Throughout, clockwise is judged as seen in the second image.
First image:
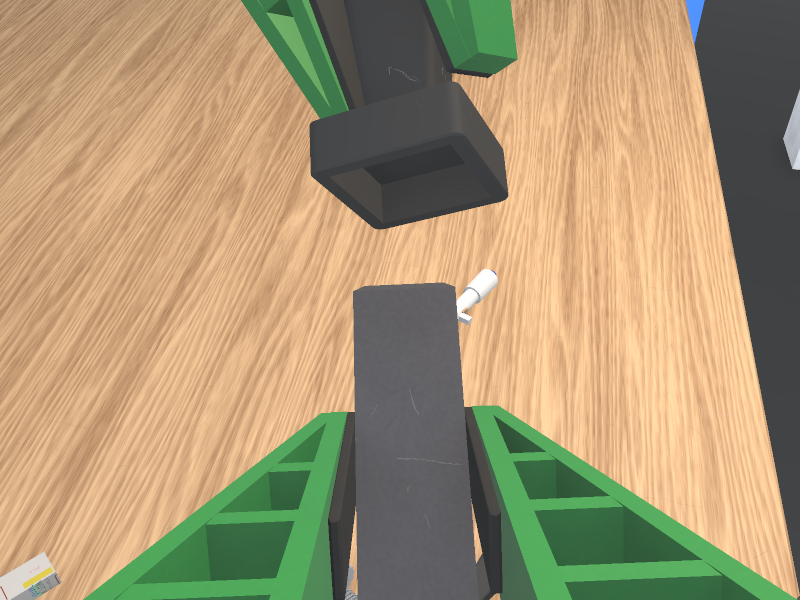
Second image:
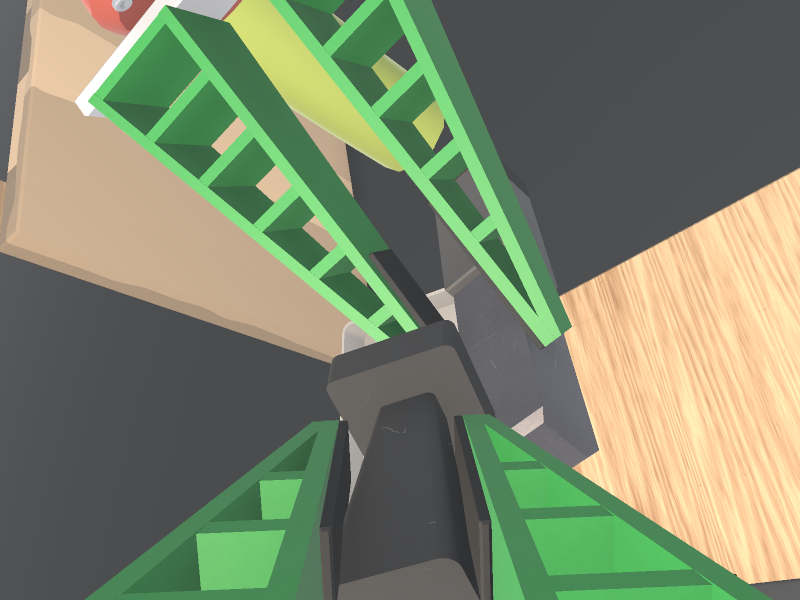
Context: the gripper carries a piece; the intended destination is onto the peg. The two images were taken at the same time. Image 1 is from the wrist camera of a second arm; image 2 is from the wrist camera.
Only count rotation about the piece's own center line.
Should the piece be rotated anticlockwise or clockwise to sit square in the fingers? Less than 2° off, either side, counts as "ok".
clockwise
